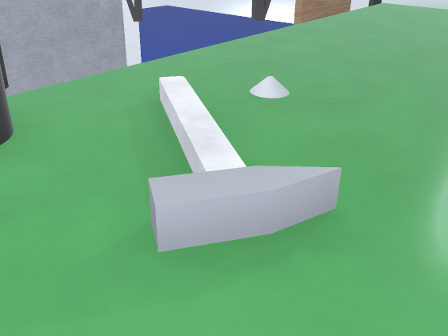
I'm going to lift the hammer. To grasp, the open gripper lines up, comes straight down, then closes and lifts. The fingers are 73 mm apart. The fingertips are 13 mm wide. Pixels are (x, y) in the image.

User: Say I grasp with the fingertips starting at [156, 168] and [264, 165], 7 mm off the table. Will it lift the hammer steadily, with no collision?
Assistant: No.
